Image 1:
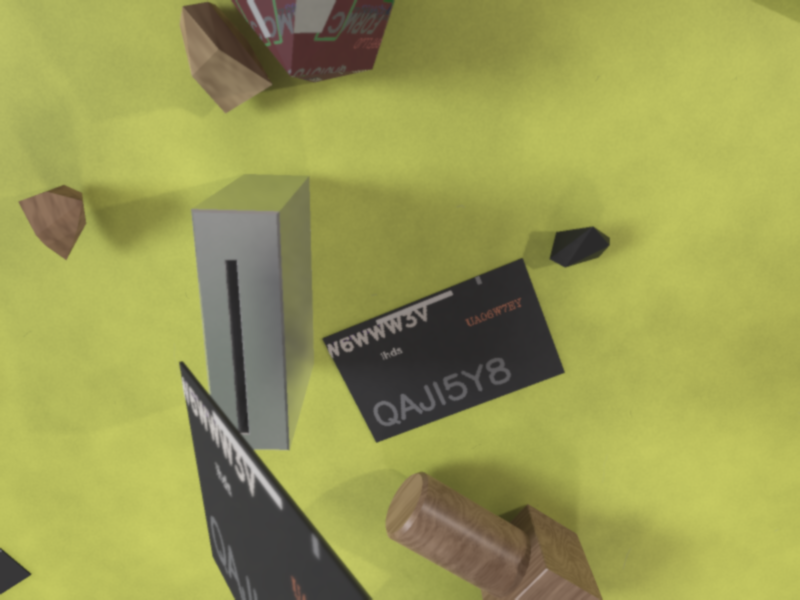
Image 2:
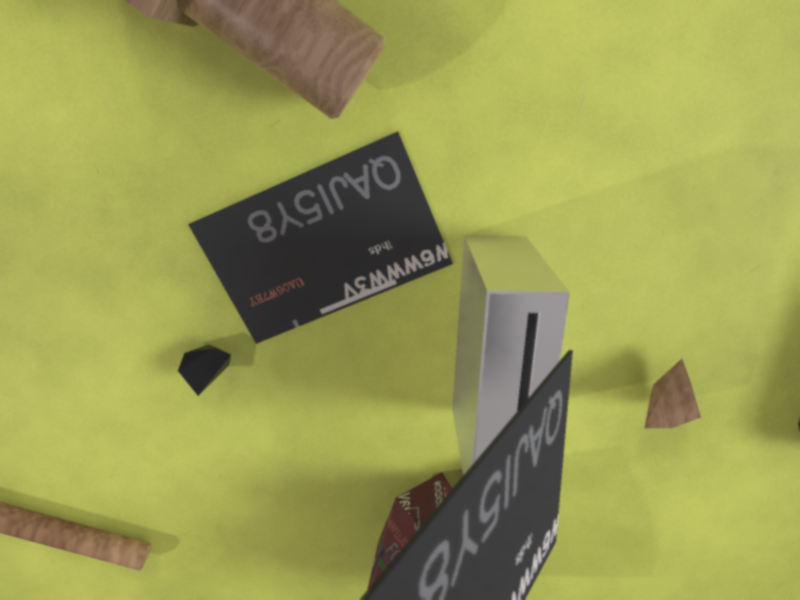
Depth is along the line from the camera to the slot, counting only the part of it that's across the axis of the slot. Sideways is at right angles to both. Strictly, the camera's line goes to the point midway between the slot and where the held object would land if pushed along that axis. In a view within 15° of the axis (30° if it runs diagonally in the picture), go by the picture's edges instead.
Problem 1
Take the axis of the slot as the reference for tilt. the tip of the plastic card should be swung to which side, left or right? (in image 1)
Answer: right
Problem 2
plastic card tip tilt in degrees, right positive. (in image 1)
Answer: -28
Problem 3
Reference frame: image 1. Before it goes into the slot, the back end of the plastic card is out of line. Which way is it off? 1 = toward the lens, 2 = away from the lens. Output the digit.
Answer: 1
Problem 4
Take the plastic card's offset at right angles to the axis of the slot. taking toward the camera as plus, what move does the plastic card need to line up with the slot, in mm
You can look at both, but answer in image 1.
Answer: +8.5 mm
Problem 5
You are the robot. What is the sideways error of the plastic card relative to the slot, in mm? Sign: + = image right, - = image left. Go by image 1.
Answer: +4.7 mm
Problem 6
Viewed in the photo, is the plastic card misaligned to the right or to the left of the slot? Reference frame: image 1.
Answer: Right
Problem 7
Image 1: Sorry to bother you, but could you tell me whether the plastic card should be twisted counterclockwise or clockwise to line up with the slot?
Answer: Clockwise
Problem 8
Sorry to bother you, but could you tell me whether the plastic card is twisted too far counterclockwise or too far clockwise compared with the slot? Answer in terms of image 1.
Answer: Counterclockwise
